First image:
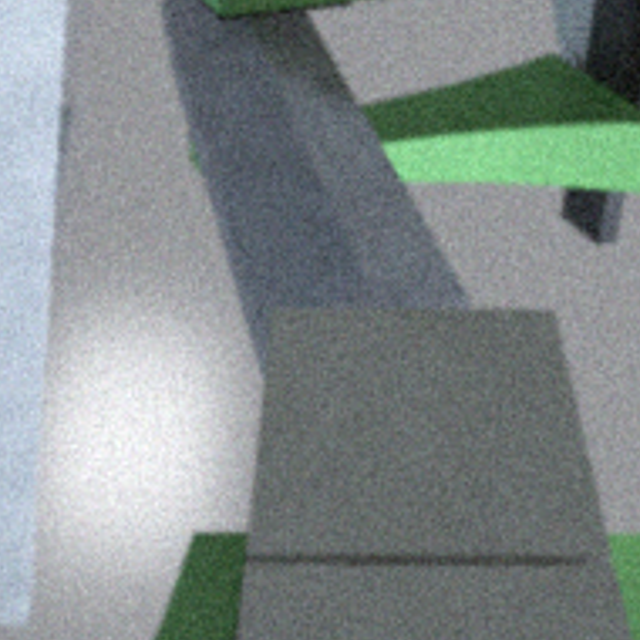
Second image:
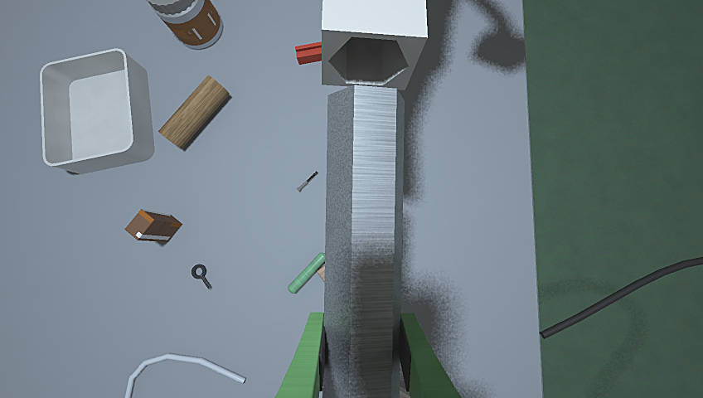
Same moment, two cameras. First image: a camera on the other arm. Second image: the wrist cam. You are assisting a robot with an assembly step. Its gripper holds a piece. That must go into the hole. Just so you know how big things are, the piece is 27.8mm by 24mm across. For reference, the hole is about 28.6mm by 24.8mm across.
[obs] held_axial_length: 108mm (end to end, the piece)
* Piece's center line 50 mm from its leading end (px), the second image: [364, 240]
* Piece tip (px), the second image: [367, 98]
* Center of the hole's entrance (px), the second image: [368, 63]
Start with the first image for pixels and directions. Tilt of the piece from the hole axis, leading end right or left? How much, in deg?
Right, 14.0°
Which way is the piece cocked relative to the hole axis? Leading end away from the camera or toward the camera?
Away
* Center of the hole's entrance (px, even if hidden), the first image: [410, 437]
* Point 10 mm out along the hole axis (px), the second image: [368, 89]
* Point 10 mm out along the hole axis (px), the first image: [407, 380]
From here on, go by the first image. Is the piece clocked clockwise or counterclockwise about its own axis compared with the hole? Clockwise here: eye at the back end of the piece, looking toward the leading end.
Clockwise
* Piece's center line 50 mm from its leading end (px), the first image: [290, 170]
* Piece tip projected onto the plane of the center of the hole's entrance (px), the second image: [367, 70]
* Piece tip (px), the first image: [376, 374]
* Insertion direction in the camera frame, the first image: [-0.01, 0.40, -0.92]
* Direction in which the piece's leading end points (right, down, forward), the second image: [0.02, -1.00, 0.00]
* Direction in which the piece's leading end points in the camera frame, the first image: [0.24, 0.41, -0.88]
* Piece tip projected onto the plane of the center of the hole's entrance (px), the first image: [377, 438]
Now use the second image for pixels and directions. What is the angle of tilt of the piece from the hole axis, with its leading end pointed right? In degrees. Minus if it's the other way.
+0.8
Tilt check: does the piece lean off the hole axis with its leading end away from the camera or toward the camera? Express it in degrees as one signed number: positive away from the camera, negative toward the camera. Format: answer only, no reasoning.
-14.1
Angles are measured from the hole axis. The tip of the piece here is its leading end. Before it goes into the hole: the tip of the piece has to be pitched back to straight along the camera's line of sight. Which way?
Away from the lens
